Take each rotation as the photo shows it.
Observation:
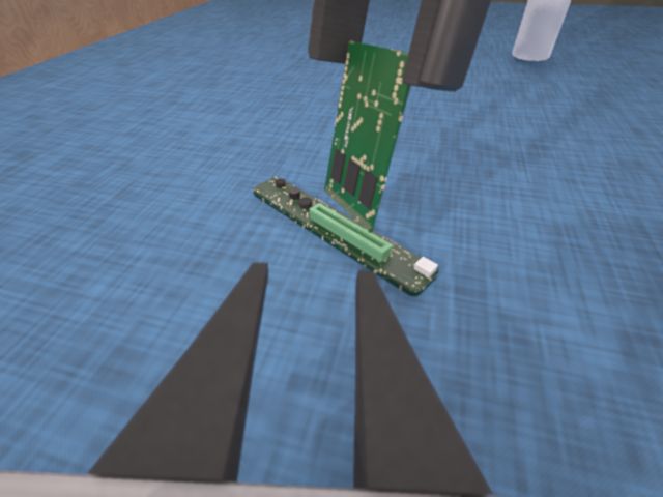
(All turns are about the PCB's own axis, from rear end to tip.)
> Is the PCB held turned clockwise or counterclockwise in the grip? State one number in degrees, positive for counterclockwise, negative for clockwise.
-14
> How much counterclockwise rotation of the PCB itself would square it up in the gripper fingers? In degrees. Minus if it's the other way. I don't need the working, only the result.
+14
